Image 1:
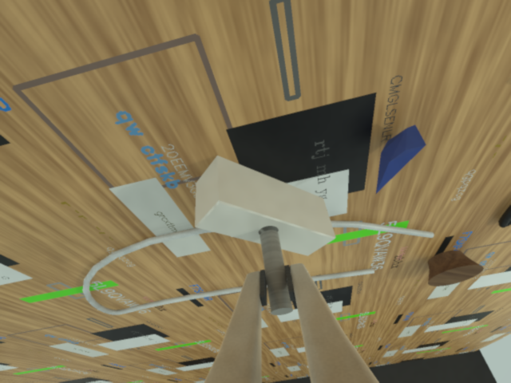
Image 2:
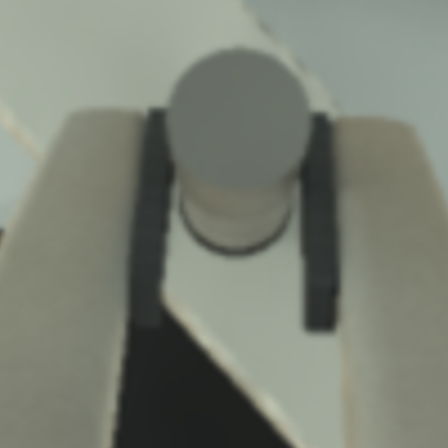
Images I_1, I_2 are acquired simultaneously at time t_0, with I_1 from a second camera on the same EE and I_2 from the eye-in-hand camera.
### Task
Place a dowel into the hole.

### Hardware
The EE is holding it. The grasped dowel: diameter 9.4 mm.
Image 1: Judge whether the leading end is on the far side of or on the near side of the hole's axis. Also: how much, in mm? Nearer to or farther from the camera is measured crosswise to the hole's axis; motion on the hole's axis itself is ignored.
0.2 mm to the far side
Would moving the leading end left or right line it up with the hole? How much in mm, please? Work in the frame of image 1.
0.0 mm
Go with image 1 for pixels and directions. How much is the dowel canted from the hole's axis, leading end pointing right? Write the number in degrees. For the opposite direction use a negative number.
-1
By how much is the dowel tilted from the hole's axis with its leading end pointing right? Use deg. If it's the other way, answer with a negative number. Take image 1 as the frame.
-1
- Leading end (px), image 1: (269, 235)
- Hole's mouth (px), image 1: (268, 231)
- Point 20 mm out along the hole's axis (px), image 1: (274, 268)
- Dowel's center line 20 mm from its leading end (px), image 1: (275, 272)
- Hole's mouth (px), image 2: (236, 200)
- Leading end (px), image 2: (236, 194)
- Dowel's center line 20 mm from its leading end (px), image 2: (237, 159)
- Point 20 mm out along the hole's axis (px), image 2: (239, 167)
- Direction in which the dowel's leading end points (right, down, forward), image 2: [0.00, 0.14, 0.99]
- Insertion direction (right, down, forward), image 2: [-0.01, 0.14, 0.99]
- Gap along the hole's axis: 2.1 mm
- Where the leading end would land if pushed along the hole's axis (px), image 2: (235, 197)
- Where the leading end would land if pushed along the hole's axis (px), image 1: (268, 231)
